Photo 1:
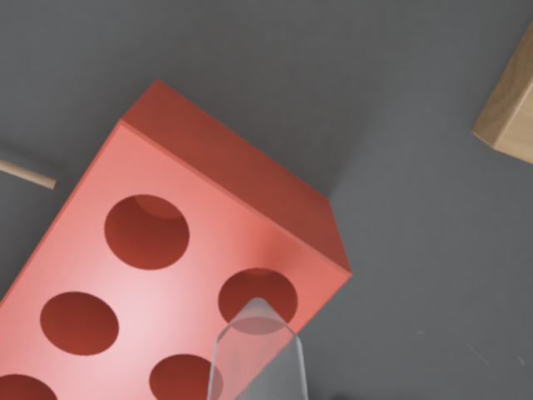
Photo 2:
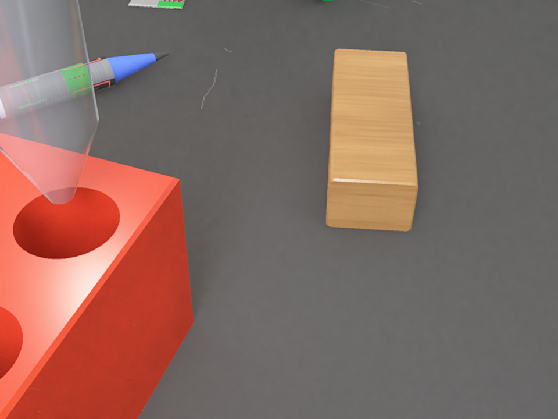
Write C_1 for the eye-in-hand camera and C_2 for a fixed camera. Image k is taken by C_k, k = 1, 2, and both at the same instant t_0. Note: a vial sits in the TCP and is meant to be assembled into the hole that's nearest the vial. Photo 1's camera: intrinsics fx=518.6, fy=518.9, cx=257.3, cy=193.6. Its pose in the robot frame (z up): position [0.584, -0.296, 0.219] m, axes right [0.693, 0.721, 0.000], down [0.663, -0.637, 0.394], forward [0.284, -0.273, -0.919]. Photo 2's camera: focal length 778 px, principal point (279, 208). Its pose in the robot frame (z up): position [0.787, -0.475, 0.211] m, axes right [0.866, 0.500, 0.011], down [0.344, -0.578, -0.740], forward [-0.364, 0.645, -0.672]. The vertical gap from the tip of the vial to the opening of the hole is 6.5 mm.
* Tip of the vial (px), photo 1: (257, 305)
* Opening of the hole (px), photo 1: (257, 302)
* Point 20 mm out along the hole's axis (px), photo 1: (257, 339)
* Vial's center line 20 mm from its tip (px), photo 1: (257, 344)
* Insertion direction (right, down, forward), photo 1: [0.00, -0.39, 0.92]
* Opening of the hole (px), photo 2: (66, 221)
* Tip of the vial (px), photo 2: (61, 196)
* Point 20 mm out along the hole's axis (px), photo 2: (53, 163)
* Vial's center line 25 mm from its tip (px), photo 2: (43, 119)
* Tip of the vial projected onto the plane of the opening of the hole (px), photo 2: (65, 213)
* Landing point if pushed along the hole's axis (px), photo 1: (257, 294)

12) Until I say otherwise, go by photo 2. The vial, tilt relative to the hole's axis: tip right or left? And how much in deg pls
0°

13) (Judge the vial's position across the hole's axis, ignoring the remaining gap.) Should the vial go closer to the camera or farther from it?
Closer
